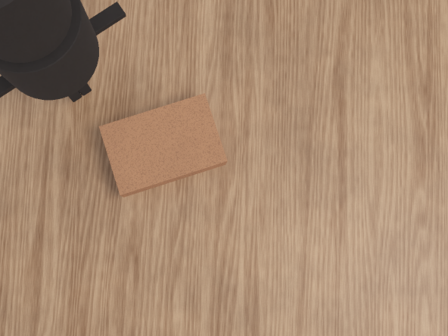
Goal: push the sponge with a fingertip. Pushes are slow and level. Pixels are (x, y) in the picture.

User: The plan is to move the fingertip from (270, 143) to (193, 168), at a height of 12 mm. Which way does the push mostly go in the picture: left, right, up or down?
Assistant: left

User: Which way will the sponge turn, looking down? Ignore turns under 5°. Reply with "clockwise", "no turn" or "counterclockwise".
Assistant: clockwise
